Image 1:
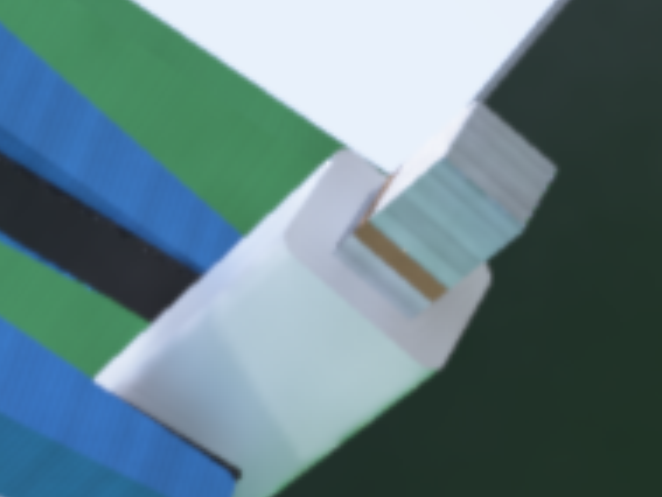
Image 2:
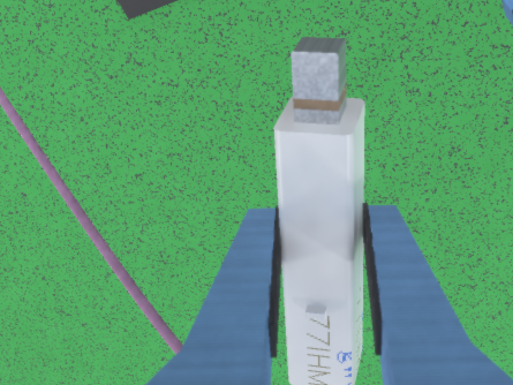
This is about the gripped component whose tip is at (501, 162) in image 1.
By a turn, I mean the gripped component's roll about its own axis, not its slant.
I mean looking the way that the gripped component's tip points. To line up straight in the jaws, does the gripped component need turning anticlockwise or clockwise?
Clockwise

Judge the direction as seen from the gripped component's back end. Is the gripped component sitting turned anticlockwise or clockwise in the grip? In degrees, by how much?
Anticlockwise, 11.7°
